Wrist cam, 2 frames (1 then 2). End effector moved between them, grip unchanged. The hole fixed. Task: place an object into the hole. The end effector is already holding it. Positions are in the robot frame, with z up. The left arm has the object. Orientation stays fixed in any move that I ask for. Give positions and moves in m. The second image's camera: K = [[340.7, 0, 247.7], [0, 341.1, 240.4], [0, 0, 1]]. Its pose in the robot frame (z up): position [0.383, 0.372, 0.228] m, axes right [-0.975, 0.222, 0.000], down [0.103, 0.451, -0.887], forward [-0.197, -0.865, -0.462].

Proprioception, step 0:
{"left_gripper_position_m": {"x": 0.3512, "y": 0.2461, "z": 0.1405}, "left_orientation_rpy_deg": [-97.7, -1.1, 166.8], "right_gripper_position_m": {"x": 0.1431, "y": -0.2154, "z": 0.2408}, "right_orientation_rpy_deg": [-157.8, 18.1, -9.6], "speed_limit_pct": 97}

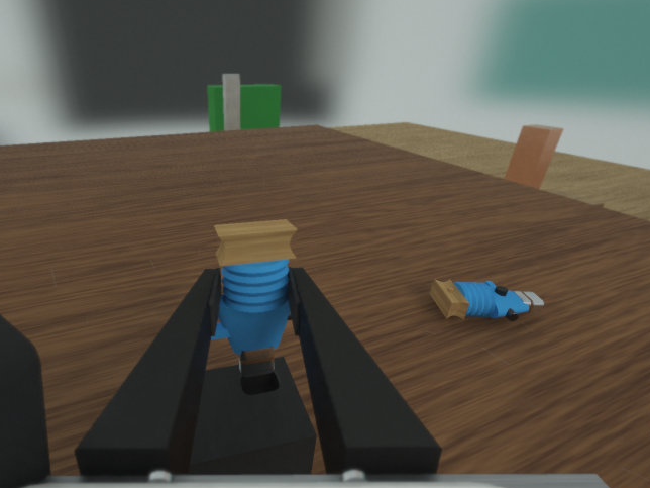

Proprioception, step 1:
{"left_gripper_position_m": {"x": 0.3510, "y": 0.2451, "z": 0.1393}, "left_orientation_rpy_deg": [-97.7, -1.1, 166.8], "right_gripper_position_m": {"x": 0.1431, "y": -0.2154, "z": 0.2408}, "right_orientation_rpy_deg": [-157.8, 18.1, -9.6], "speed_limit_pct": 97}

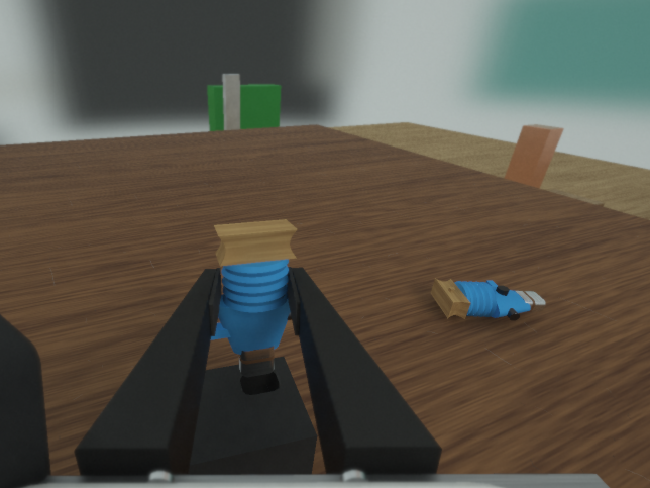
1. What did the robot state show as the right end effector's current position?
{"x": 0.1431, "y": -0.2154, "z": 0.2408}

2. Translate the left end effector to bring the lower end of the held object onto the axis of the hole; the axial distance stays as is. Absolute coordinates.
{"x": 0.3494, "y": 0.2458, "z": 0.1393}
